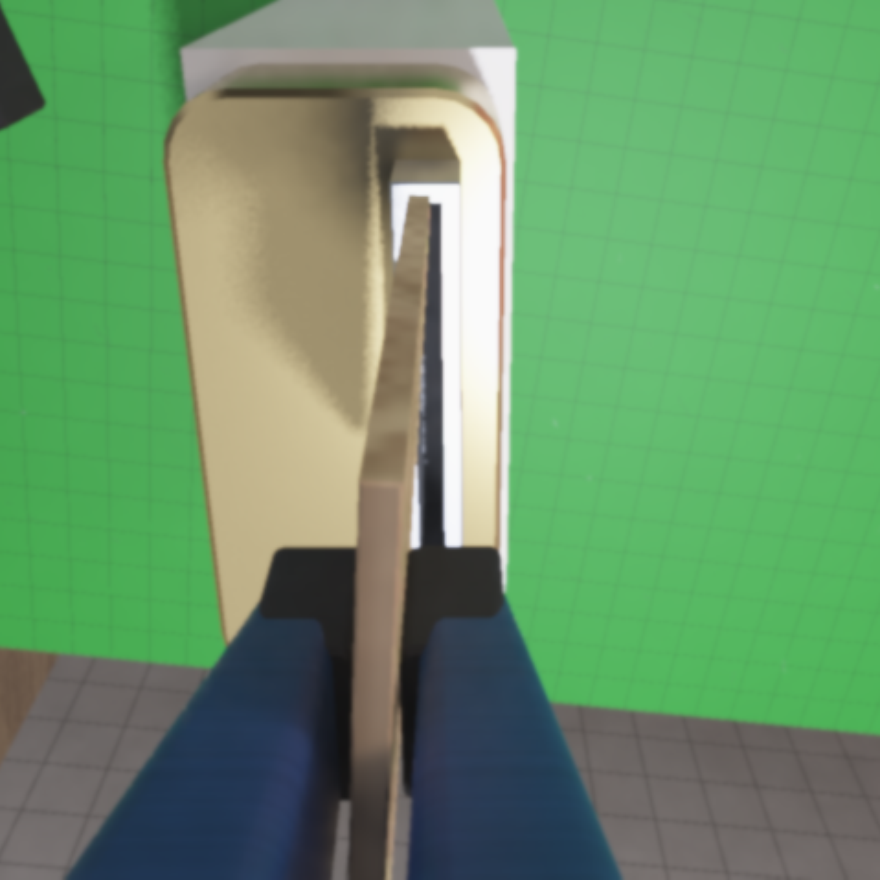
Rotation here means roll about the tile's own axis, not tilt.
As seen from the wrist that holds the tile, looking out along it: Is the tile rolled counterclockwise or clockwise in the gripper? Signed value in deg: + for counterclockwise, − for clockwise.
-4
